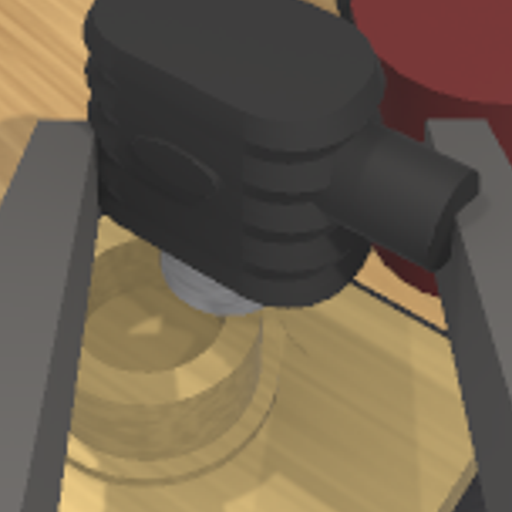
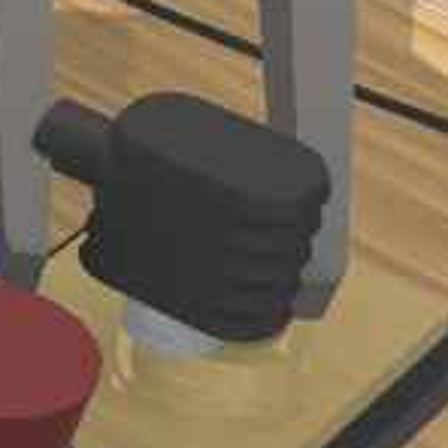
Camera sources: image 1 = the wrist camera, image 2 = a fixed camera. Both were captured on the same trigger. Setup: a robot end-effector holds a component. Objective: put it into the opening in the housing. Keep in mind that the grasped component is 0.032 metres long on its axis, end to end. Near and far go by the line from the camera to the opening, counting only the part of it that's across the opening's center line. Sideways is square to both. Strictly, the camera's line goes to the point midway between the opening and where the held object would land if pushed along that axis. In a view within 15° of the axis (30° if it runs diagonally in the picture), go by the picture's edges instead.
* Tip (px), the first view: x=228, y=262
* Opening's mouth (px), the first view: x=148, y=302
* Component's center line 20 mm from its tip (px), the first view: x=230, y=126
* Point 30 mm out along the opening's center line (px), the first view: x=139, y=101
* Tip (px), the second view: x=171, y=327
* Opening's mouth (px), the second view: x=227, y=316
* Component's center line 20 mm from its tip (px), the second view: x=202, y=217
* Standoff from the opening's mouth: 0.5 mm
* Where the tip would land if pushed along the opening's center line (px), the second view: x=171, y=329
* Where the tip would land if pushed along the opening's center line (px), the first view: x=228, y=265
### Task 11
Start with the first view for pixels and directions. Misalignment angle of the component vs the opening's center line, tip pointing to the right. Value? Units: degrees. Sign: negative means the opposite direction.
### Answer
0
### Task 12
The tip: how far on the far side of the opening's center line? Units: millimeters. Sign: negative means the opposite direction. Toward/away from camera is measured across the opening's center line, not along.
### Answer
4.6
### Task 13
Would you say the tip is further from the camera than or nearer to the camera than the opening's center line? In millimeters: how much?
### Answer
4.6 mm further
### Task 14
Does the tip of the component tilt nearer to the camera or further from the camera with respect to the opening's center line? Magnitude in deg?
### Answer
3° nearer
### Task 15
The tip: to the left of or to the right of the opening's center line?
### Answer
Right
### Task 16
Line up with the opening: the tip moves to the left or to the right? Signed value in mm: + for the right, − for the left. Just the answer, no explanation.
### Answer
-8.7
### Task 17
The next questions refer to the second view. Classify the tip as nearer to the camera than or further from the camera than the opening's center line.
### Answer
Nearer
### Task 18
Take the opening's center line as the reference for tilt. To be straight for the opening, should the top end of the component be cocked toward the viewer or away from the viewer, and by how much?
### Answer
Away from the viewer, 3°
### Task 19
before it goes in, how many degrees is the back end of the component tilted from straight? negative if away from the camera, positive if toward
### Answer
+3°
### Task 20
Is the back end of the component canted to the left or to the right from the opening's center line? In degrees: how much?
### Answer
0°
